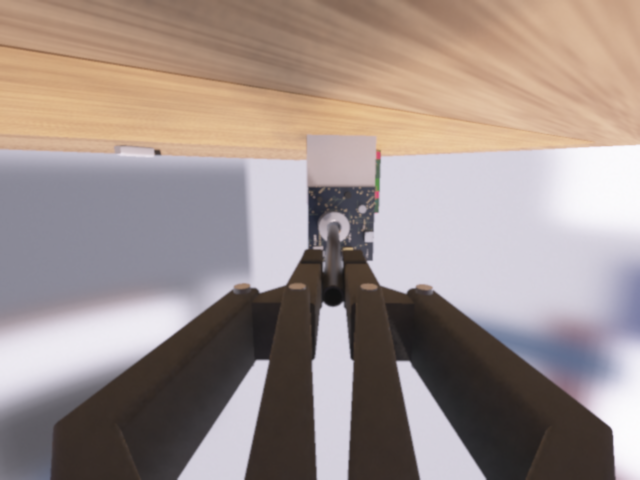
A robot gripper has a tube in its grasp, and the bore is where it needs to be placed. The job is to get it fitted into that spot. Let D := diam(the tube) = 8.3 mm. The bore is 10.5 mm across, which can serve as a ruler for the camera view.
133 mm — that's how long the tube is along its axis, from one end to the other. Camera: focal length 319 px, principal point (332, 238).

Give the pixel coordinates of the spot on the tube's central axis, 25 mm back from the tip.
(333, 236)

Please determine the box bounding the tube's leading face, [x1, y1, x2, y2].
[327, 224, 338, 235]

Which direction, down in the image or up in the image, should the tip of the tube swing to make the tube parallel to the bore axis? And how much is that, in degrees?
0°

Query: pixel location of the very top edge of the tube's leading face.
(333, 224)

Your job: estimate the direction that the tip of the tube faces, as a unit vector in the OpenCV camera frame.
[0.00, -0.20, 0.98]

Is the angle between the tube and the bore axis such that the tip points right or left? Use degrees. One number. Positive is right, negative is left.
+6

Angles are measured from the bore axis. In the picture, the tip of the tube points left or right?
right

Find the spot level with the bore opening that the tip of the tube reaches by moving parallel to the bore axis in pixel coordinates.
(331, 227)

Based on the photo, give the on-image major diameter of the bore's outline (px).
13 px

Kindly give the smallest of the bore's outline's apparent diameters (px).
13 px

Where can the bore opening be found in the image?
(334, 227)

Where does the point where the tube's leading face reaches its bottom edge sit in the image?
(333, 235)

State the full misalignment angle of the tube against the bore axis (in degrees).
6°
